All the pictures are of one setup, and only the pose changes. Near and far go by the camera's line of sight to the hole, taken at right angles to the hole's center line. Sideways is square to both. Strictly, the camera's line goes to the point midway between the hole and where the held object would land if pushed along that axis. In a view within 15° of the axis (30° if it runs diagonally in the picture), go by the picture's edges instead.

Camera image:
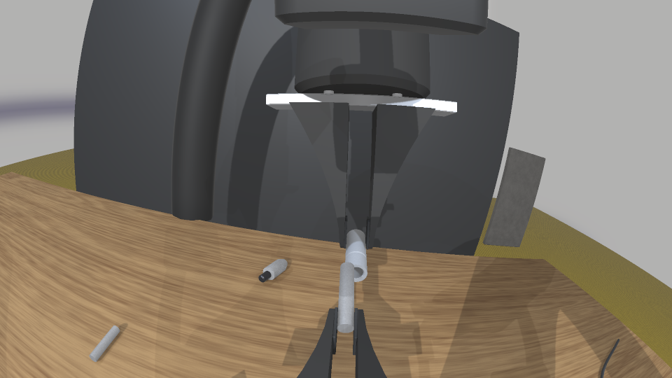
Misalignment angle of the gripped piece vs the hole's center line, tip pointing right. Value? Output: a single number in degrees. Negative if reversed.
-0.4
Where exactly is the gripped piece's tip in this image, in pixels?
[347, 267]
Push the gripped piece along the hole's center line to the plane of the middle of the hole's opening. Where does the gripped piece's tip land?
[347, 266]
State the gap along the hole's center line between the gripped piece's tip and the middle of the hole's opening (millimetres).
0 mm

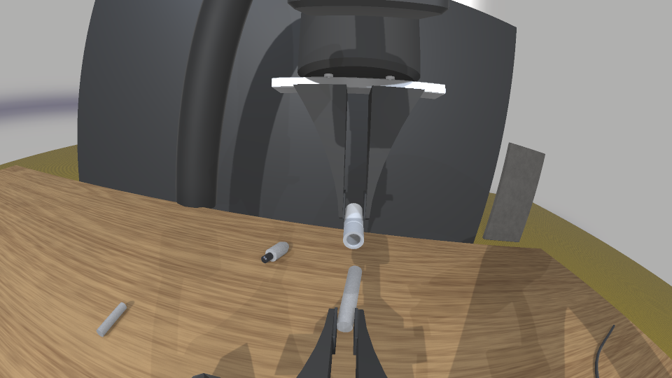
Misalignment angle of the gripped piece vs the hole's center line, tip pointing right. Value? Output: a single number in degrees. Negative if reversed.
6.5
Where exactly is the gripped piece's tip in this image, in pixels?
[355, 271]
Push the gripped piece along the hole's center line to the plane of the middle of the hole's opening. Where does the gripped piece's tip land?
[355, 249]
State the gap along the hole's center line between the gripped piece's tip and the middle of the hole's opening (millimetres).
19 mm

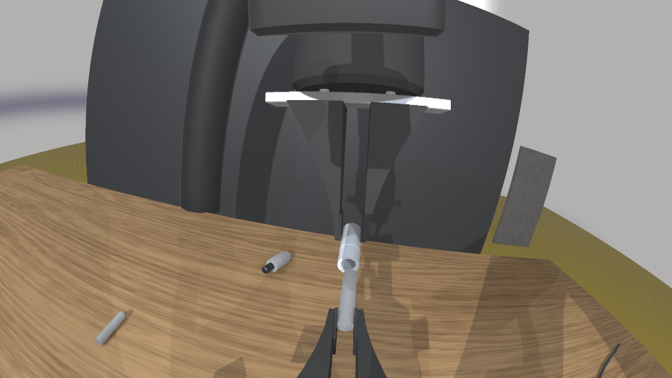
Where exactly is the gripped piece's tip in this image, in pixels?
[350, 274]
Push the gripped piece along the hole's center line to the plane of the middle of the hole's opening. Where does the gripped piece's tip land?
[351, 266]
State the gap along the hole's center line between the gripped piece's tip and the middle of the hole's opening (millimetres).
7 mm

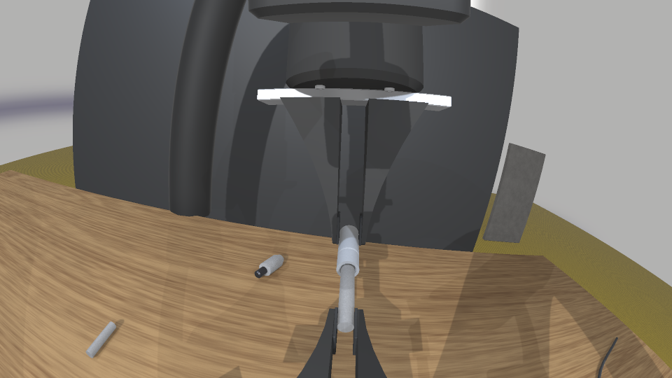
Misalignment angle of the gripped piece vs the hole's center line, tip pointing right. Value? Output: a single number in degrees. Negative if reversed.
0.0
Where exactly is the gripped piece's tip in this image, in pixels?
[347, 270]
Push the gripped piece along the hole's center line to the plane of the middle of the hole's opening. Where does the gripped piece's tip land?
[347, 270]
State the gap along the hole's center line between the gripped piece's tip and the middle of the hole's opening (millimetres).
0 mm

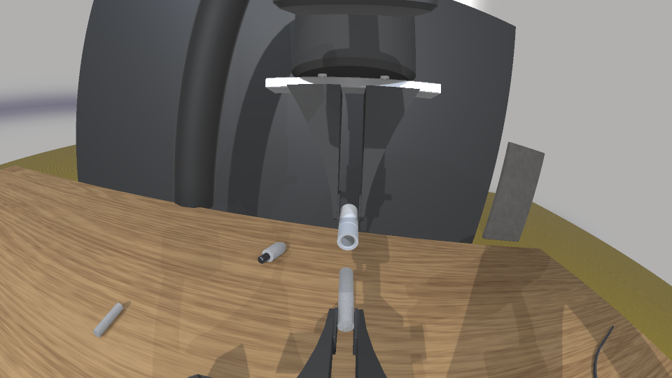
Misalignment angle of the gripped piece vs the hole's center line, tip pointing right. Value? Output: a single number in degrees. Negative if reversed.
-1.3
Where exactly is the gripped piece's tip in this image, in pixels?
[346, 272]
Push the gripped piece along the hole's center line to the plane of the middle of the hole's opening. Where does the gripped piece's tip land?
[347, 253]
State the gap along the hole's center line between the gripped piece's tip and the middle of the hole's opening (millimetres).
17 mm

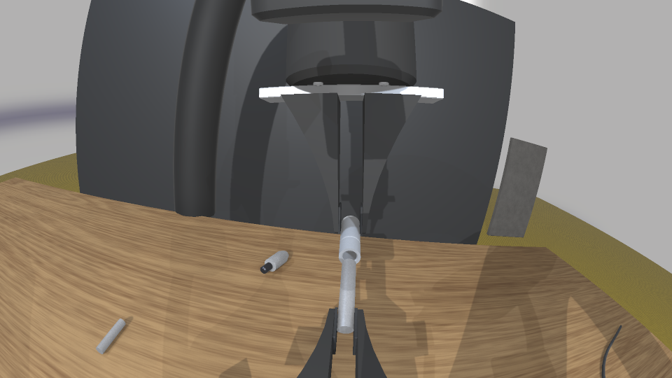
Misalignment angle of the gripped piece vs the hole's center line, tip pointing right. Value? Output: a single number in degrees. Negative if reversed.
1.0
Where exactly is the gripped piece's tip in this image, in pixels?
[349, 263]
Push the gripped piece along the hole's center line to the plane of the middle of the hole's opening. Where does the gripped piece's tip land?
[349, 252]
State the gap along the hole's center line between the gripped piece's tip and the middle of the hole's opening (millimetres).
9 mm

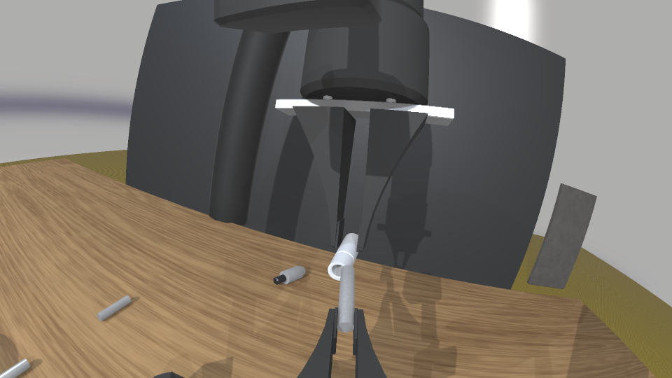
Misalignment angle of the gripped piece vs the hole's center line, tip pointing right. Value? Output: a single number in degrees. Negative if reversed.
-13.5
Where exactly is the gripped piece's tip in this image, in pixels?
[347, 270]
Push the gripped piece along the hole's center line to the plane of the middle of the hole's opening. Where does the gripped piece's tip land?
[348, 269]
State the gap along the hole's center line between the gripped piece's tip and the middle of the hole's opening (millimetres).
1 mm

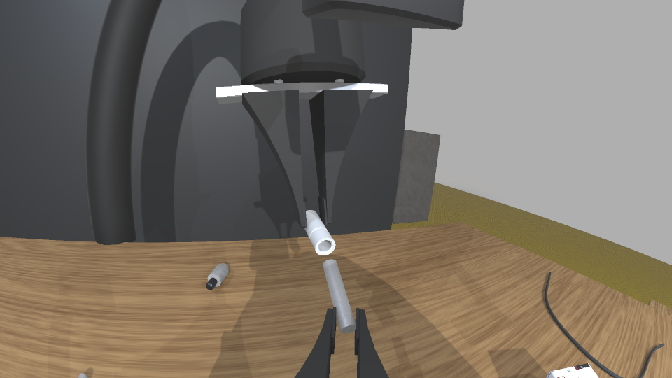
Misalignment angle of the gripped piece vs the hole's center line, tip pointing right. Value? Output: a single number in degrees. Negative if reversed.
10.0
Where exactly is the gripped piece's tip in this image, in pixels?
[329, 264]
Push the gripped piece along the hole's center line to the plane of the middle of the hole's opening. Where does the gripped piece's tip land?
[319, 245]
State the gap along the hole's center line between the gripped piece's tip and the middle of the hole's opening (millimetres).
17 mm
